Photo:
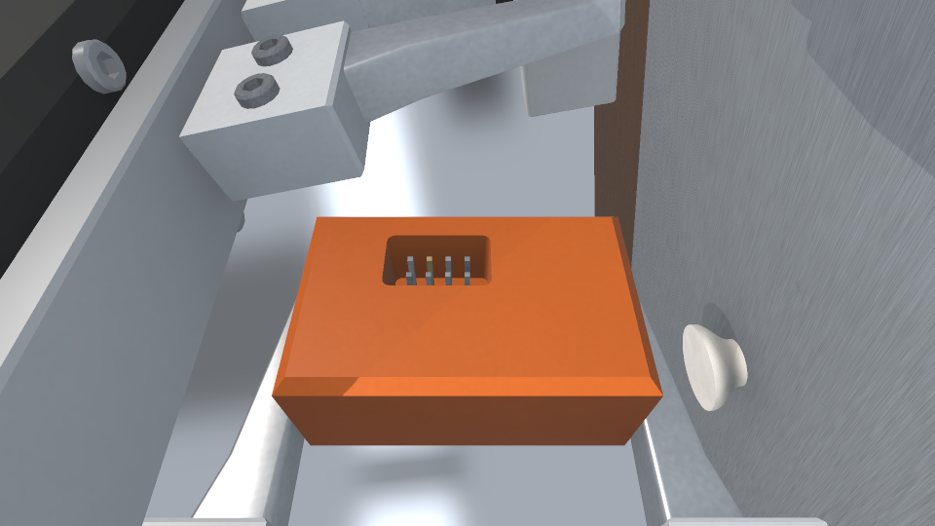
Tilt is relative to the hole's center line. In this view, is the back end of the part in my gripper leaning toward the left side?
Yes
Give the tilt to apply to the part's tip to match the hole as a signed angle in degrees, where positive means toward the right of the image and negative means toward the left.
-10°
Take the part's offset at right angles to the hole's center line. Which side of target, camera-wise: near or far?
Far.
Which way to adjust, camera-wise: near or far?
Near.
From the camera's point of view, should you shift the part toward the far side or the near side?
The near side
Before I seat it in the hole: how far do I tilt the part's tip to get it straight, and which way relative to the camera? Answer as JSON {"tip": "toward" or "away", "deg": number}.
{"tip": "toward", "deg": 2}
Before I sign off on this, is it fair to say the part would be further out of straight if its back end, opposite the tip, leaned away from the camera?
No
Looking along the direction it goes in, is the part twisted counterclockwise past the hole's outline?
Yes.
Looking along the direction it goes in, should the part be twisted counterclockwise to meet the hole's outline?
No.
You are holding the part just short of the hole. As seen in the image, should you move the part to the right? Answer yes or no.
No
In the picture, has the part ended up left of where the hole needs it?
No
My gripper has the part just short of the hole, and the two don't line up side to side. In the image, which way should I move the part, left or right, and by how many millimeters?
Left, 16 mm
